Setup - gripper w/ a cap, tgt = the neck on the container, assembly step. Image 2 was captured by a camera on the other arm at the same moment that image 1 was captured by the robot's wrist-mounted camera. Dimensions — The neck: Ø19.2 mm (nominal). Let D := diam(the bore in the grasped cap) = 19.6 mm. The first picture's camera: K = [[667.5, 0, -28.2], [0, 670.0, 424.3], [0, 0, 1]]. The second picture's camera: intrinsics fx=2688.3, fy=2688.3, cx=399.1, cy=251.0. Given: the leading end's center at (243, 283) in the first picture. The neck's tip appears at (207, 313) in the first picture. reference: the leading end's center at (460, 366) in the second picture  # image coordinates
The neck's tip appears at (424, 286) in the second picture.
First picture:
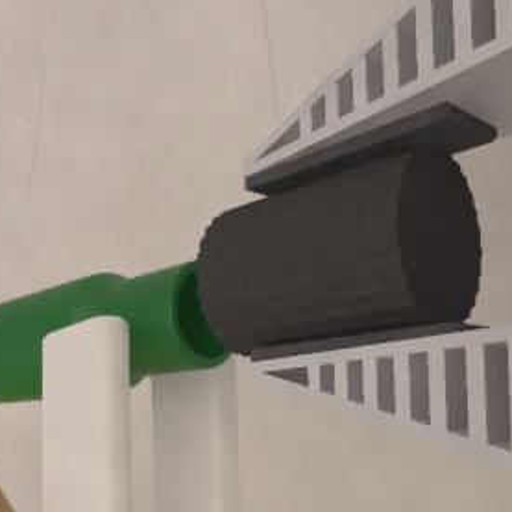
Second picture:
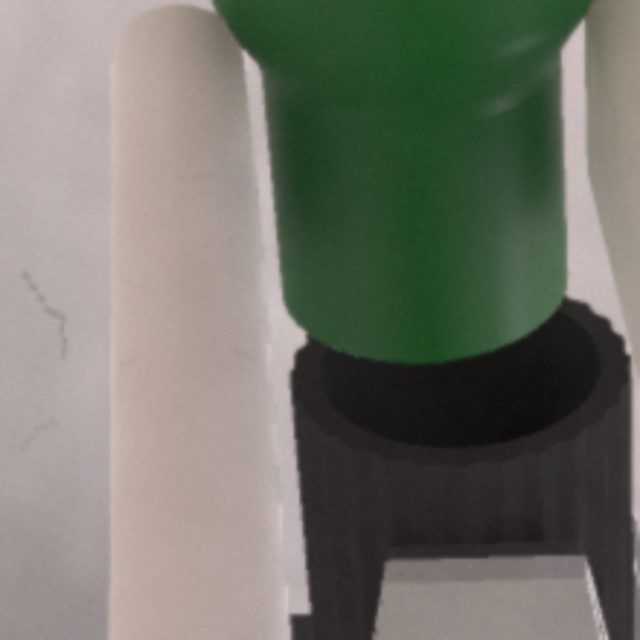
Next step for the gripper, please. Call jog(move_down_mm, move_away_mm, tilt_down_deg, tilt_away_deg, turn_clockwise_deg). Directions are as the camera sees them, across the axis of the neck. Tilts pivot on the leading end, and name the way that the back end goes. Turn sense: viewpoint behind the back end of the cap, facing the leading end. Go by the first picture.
jog(3.7, 1.2, 0, 0, 0)
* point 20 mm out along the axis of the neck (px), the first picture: (318, 291)
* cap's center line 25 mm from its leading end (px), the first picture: (412, 245)
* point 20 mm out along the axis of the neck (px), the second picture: (439, 525)
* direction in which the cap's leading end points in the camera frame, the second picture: [-0.05, -0.85, -0.52]
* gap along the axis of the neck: 9 mm
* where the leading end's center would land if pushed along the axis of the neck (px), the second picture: (454, 259)
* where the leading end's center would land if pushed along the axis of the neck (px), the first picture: (199, 293)
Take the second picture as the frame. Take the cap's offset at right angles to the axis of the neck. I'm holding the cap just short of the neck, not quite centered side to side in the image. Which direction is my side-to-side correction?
Leftward.
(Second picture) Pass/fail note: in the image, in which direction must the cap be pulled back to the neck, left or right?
Left
